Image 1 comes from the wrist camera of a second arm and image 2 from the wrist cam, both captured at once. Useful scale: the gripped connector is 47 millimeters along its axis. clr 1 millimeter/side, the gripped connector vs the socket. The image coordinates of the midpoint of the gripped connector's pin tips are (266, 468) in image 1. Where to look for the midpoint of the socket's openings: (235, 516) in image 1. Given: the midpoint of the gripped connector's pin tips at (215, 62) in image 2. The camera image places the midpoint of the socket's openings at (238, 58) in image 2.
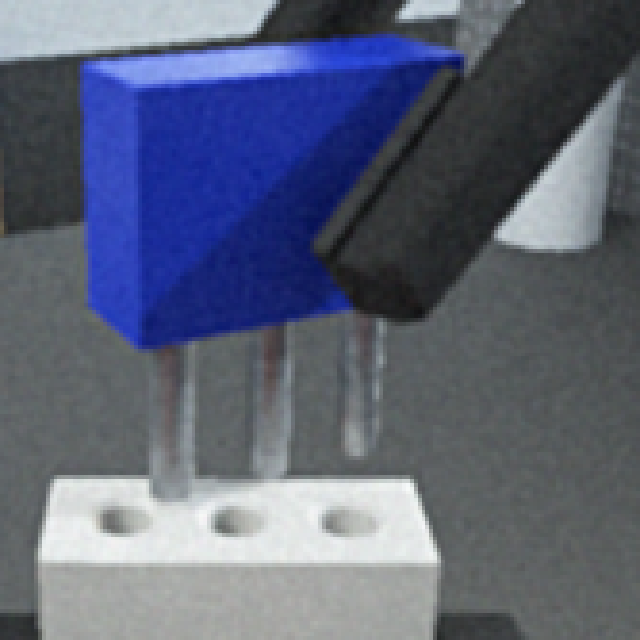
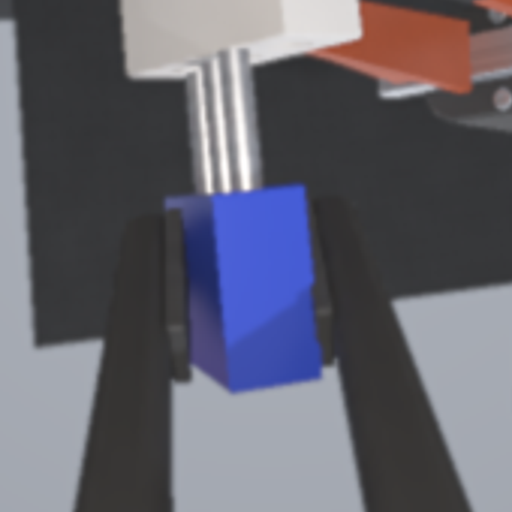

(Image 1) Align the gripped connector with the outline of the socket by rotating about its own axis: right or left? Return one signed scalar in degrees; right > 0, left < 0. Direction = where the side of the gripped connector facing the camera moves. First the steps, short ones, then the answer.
Across its tip, its midline runs from (153, 496) to (370, 442)
Matched to the socket, that would run from (141, 468) to (391, 468)
So it's rolled about 26° right
Answer: -26

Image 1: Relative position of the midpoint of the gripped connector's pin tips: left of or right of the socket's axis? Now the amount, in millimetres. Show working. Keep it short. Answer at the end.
Tip at (266, 468), socket at (235, 516)
Gap along the axis ≈ 1.3 mm
Pushed straight in, it lands at (265, 478)
Its miss has a component of 29.7 px right
Scale that way ≈ 9.06 px/mm
Offset = 29.7 / 9.06 = 3.3 mm
Answer: Right, 3.3 mm

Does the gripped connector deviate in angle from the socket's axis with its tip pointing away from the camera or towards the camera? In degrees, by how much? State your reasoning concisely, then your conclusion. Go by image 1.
If it were straight, the gripped connector would be seen about 61° from end-on
It's seen about 61° from end-on
Its tail end leans 61 - 61 = 0°
Answer: 0°

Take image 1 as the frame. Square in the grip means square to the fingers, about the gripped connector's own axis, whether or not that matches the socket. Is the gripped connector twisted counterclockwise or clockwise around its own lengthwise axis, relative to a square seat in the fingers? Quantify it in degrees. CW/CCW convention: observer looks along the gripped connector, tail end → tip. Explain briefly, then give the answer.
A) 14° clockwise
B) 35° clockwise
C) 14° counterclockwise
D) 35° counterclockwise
Across its tip, its midline runs from (153, 496) to (370, 442)
Square in the fingers, that would run from (170, 510) to (350, 431)
So it's rolled about 14° clockwise
Answer: A

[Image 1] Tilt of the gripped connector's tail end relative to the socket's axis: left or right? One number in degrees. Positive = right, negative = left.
0

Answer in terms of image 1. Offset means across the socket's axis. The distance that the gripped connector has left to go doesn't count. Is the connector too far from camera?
Yes

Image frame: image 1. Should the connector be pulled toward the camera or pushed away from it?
pulled
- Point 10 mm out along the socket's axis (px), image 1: (236, 433)
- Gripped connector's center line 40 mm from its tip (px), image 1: (275, 122)
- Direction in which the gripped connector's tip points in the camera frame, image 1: [0.01, 0.94, 0.34]
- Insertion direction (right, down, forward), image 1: [0.00, 0.94, 0.35]
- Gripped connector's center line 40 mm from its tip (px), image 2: (238, 322)
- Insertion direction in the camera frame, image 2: [-0.10, -0.98, 0.15]
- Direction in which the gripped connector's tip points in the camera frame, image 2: [-0.10, -0.98, 0.15]
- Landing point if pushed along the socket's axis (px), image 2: (214, 54)
